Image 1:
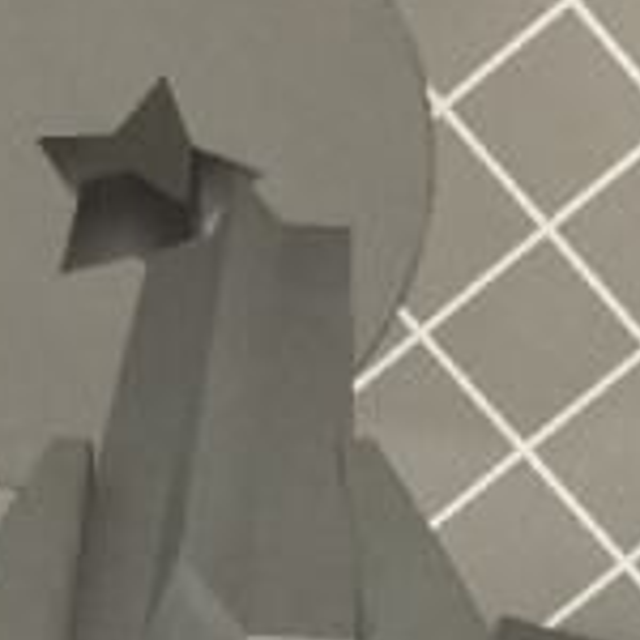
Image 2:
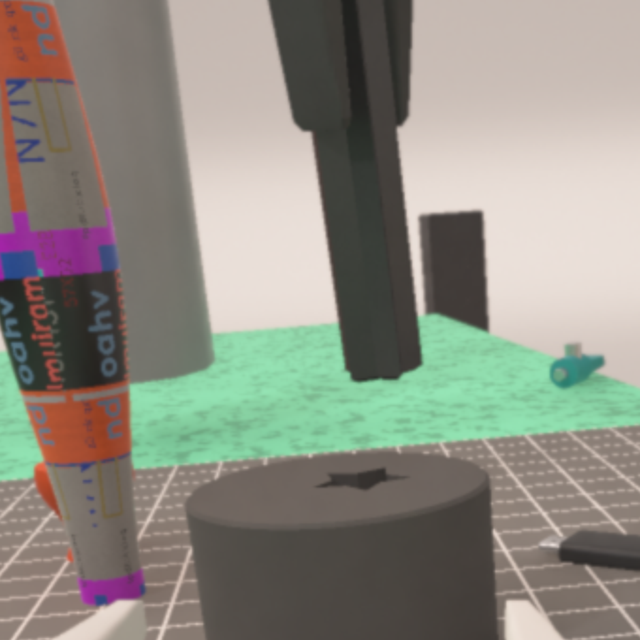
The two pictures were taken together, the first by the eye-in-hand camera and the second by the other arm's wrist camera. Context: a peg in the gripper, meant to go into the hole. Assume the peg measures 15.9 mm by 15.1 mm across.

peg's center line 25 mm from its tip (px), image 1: (243, 381)
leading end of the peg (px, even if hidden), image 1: (255, 268)
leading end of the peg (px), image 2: (382, 375)
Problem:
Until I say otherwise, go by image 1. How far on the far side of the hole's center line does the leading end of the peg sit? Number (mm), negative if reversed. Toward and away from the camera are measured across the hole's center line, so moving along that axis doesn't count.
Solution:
2.3
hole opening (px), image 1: (144, 192)
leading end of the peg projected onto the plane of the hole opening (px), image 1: (242, 204)
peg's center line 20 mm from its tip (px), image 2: (368, 269)
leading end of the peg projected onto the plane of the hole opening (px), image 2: (390, 470)
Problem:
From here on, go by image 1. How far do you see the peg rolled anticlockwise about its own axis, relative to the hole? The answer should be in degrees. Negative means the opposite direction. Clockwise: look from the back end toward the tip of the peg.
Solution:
18
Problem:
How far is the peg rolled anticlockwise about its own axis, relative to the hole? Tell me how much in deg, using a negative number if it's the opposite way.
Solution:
18
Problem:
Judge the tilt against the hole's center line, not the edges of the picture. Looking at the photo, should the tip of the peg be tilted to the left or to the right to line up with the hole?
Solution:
To the left.
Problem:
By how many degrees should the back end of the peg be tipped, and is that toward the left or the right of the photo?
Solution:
5°, toward the right.
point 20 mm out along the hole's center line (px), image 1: (148, 258)
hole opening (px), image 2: (360, 479)
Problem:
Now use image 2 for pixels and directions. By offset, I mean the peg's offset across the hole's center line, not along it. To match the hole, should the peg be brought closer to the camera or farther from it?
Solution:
Closer
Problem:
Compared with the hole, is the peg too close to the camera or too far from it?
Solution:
Too far
